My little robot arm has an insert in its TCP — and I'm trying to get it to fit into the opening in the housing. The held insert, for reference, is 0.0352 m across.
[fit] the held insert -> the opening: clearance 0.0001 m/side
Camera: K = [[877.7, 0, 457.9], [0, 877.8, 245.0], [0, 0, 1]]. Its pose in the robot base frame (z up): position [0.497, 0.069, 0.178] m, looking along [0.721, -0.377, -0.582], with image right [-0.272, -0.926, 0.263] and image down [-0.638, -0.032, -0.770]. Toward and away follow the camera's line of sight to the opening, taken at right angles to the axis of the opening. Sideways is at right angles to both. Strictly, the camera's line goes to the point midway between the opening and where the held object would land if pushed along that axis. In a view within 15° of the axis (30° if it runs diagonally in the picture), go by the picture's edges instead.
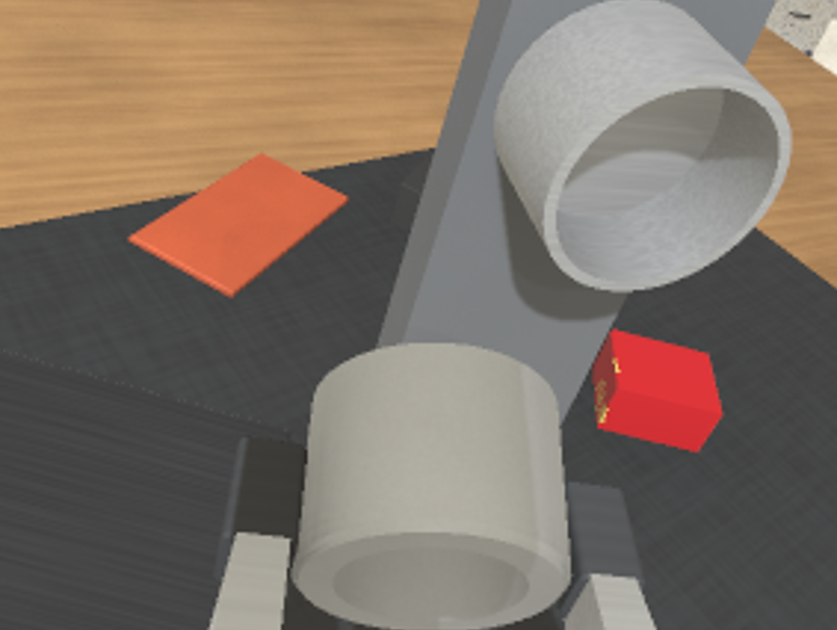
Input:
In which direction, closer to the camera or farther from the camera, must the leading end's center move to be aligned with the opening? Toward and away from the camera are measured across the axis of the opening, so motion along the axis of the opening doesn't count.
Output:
Closer

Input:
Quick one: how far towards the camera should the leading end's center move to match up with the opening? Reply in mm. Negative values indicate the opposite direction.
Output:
5.2

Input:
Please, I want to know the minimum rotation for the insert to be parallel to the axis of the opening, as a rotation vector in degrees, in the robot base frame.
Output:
[0, 11, 13]

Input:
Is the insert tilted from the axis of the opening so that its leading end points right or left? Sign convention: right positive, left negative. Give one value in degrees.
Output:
17

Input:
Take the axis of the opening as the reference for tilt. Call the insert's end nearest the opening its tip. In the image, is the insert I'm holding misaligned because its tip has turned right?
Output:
Yes

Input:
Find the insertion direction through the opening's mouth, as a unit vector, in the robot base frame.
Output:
[1.00, 0.00, 0.00]

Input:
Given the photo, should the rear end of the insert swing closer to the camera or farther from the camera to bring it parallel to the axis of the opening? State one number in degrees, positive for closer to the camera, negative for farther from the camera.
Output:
0

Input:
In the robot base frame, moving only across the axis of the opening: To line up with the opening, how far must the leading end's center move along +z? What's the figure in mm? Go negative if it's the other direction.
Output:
32.0

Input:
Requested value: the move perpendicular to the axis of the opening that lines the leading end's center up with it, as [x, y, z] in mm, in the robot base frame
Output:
[0.0, -31.9, 32.0]

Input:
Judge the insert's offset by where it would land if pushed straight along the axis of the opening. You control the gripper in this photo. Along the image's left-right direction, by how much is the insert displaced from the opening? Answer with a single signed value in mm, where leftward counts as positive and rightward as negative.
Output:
+44.9 mm

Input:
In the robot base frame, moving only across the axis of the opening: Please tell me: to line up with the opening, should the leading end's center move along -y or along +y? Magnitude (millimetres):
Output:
-y, 31.9 mm

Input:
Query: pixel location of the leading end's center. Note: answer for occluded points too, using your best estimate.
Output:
[435, 413]

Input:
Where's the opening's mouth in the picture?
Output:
[669, 192]

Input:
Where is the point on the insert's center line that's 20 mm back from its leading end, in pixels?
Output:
[431, 549]

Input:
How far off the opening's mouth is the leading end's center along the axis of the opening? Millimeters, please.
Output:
13.1 mm

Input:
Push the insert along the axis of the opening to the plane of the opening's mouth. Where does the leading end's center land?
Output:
[413, 347]
